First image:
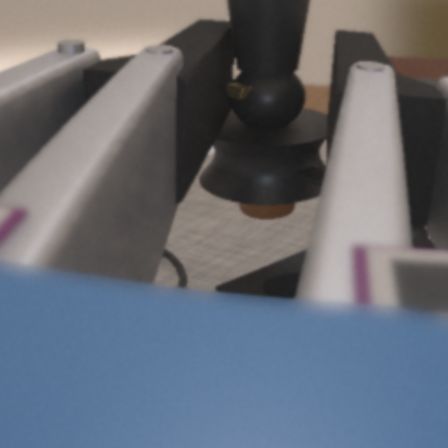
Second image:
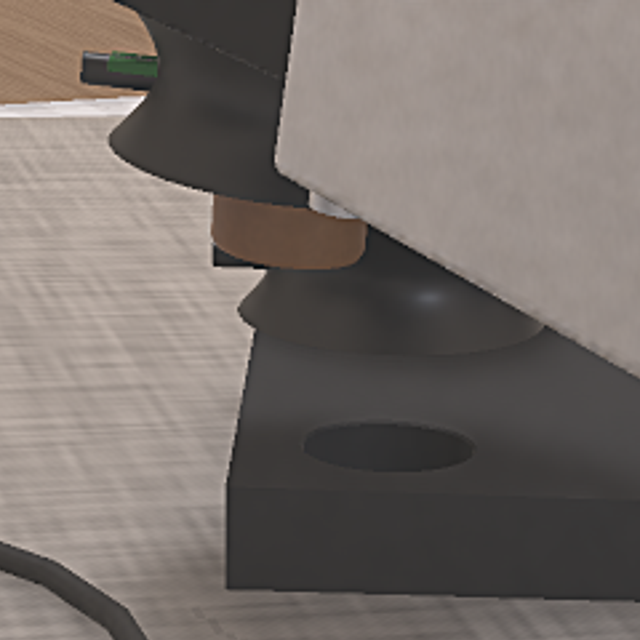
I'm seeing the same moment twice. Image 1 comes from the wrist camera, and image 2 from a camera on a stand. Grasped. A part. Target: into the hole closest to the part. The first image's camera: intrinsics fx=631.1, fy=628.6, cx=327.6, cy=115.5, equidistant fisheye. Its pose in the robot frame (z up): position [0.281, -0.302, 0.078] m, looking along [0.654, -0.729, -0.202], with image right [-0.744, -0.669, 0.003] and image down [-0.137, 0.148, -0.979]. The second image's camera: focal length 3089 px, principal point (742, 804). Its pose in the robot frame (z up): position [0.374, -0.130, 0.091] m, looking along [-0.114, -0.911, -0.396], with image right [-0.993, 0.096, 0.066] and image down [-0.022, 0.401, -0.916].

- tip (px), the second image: (287, 247)
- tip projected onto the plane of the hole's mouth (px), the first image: (269, 275)
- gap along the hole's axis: 18 mm
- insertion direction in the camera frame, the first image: [0.00, 0.98, 0.20]
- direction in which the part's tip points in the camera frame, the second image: [-0.14, 0.89, 0.42]
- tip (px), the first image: (267, 208)
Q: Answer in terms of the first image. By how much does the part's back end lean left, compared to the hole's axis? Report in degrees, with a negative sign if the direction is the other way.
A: -1
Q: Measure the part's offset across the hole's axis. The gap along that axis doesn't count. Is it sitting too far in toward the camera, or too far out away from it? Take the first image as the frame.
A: Too far out away from it
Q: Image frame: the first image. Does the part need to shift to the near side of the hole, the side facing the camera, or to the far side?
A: near
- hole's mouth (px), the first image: (295, 286)
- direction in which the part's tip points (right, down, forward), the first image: [-0.03, 0.96, 0.28]
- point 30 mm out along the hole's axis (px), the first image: (294, 164)
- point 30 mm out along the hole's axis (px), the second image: (395, 106)
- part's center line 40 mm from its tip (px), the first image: (267, 38)
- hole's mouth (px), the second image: (388, 445)
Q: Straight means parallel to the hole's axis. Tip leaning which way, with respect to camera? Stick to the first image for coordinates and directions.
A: Away from the camera.
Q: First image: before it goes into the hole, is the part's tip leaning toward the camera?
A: no
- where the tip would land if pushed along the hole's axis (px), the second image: (285, 442)
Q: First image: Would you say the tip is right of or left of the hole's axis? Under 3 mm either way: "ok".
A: left
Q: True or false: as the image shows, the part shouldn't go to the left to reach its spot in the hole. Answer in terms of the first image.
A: True
